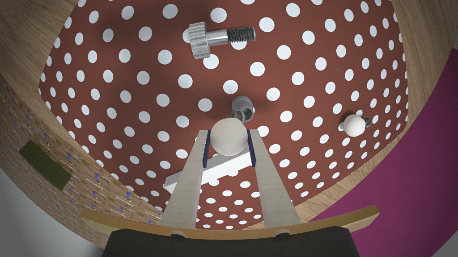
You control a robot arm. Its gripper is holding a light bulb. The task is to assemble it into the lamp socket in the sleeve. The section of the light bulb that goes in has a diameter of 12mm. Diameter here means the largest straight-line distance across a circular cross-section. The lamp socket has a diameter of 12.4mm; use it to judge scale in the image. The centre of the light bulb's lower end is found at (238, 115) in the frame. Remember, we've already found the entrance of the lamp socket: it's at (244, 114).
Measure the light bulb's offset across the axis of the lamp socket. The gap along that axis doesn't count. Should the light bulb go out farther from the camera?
Yes
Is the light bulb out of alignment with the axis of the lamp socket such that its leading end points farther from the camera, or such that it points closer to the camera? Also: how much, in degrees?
Closer, 3 degrees
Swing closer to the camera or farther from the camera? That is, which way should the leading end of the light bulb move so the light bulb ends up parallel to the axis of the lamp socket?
Farther
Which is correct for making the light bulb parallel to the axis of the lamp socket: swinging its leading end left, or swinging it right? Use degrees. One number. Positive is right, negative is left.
-21
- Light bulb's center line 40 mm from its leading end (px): (223, 149)
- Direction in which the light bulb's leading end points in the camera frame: [0.29, -0.59, 0.75]
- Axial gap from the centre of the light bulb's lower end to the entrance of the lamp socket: 4.3 mm
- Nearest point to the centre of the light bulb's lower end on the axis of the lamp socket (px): (245, 116)
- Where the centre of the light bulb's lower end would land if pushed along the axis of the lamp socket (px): (238, 113)
